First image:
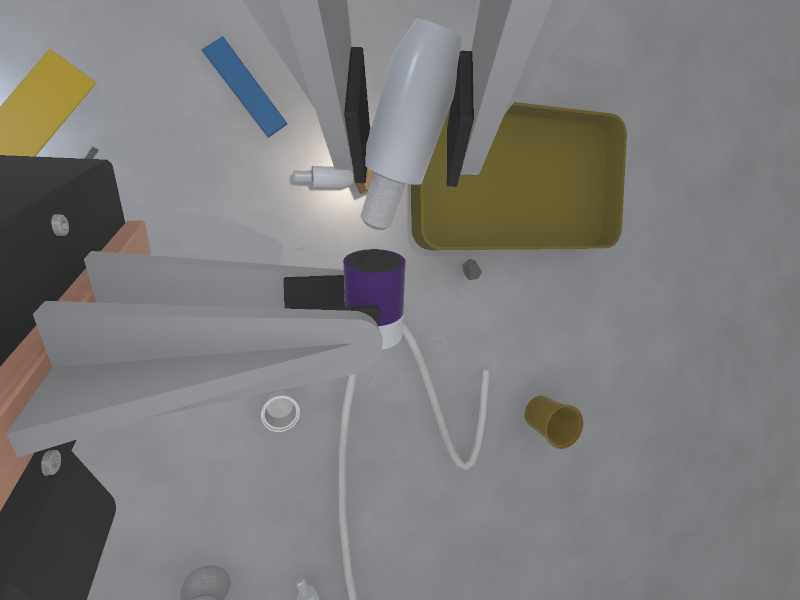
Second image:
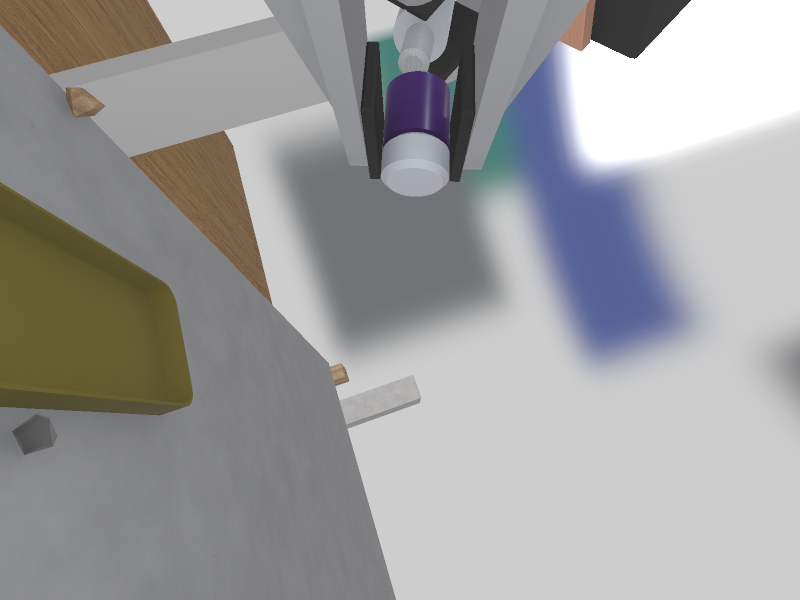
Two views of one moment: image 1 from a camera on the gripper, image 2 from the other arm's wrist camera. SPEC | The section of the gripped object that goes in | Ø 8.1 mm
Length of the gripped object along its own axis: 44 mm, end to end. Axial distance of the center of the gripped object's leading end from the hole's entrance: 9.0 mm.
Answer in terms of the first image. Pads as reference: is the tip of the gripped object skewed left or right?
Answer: Left
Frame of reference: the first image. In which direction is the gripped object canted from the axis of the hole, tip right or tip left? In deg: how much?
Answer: Left, 17 deg
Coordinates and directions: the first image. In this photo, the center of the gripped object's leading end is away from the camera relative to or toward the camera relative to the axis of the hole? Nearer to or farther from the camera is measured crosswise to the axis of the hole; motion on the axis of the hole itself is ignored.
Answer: Away
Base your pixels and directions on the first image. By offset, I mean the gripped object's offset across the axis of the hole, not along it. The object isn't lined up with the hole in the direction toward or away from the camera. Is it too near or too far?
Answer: Too far
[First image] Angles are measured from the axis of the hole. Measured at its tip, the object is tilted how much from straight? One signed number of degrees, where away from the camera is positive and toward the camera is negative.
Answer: +3°
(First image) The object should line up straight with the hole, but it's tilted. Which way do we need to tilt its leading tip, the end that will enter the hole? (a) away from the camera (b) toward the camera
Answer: b
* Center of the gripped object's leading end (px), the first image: (374, 224)
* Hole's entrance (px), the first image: (374, 260)
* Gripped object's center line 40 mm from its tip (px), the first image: (432, 48)
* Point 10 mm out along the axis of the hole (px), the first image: (374, 223)
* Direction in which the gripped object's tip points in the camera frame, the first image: [-0.33, 0.82, 0.48]
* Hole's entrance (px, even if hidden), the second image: (418, 96)
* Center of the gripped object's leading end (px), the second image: (412, 66)
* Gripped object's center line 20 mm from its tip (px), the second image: (423, 24)
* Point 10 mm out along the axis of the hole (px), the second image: (419, 62)
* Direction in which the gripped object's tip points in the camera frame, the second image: [-0.16, 0.86, -0.48]
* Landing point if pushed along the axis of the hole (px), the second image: (411, 96)
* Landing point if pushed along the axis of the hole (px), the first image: (374, 258)
